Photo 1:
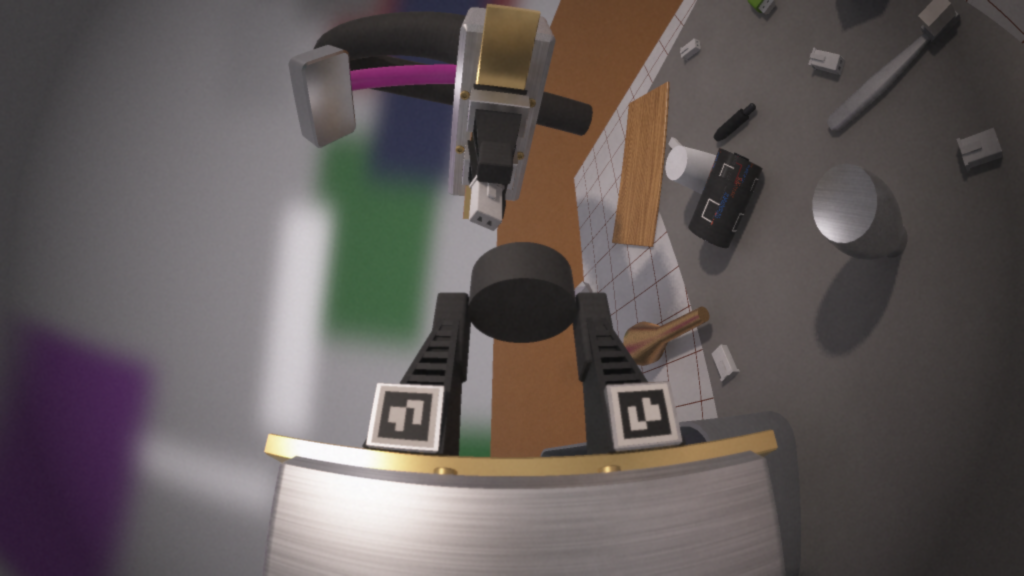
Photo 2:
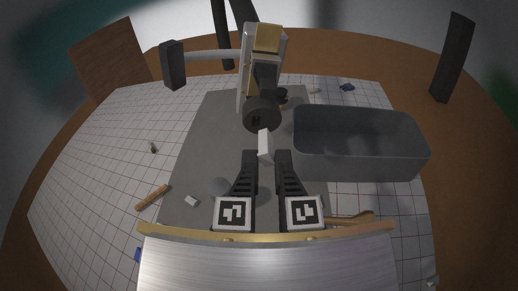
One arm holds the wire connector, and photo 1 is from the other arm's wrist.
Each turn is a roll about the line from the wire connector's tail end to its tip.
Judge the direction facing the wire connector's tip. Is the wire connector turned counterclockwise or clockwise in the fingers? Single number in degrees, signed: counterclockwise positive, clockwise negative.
-24.0
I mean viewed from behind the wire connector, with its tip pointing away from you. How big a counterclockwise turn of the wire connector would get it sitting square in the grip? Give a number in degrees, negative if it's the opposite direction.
-24.0
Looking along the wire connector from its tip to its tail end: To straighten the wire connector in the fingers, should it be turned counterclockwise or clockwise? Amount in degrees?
Counterclockwise, 24.0°
